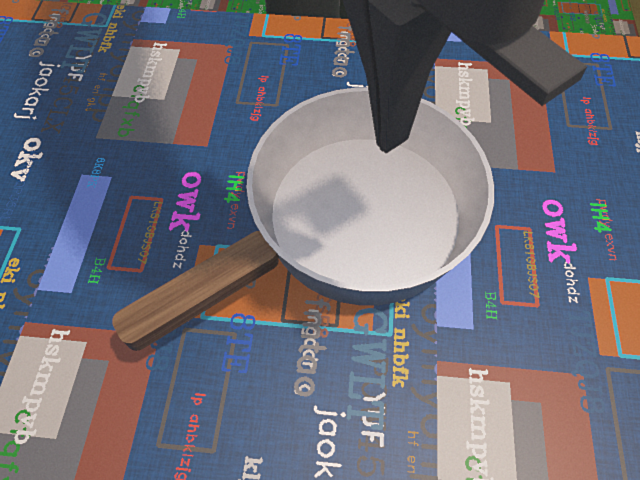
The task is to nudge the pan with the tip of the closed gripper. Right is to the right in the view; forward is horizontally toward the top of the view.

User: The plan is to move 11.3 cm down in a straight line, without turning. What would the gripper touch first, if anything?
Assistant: Nothing
